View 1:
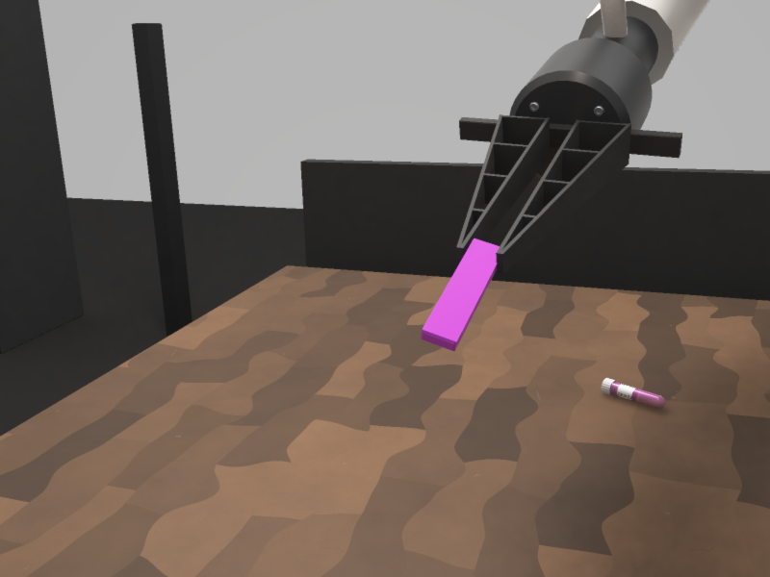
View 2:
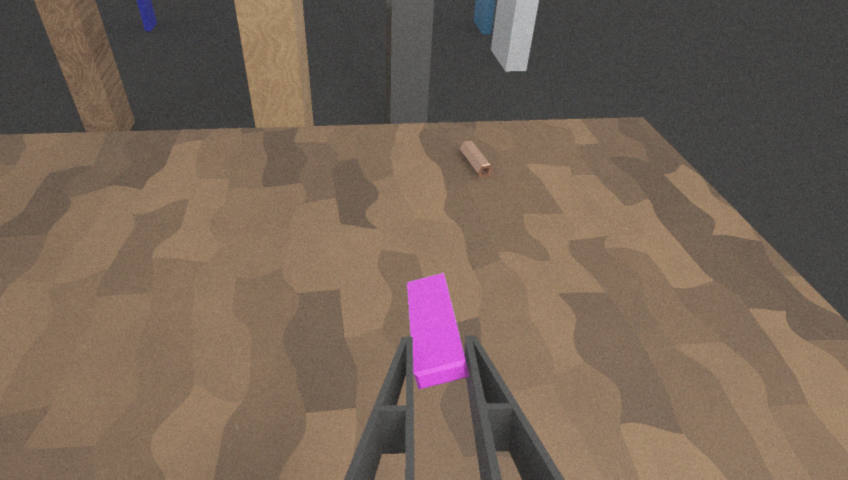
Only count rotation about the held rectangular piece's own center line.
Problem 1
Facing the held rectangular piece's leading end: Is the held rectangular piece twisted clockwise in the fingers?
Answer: yes
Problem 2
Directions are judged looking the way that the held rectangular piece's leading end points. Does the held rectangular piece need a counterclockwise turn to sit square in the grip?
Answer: no
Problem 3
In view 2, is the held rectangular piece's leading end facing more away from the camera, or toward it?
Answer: away
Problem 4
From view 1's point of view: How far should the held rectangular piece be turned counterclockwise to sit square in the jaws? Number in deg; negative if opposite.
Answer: +14
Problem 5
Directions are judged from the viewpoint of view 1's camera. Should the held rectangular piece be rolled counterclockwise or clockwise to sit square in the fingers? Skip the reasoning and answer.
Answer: counterclockwise
